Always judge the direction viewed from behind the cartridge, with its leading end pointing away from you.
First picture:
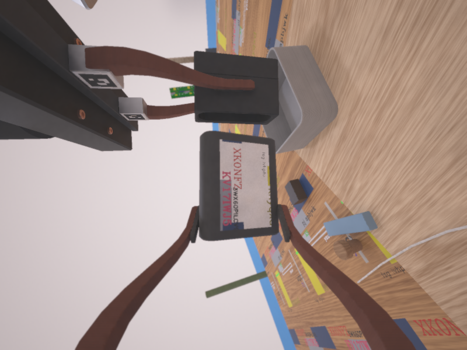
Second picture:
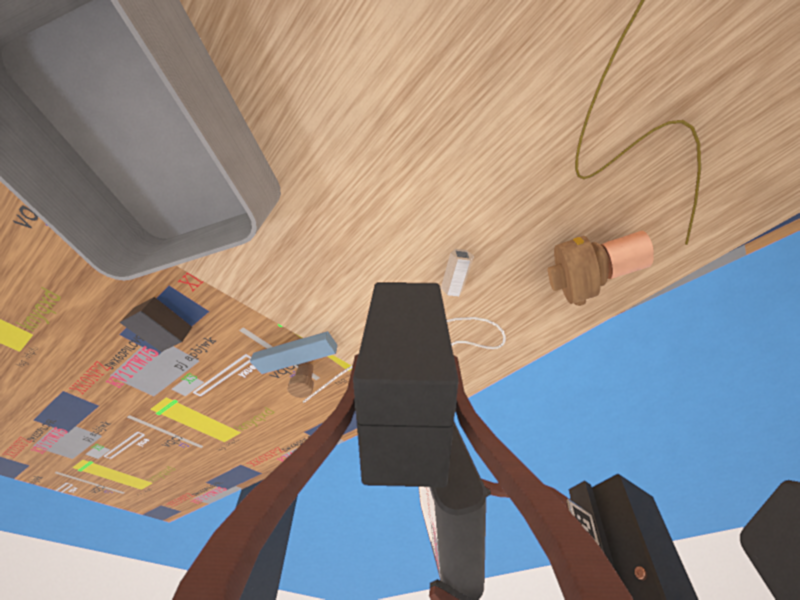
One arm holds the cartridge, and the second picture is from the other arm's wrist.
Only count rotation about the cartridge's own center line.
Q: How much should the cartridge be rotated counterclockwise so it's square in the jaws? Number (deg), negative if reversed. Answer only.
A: +25
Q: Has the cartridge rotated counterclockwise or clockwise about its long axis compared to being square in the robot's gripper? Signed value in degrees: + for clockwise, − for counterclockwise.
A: +25
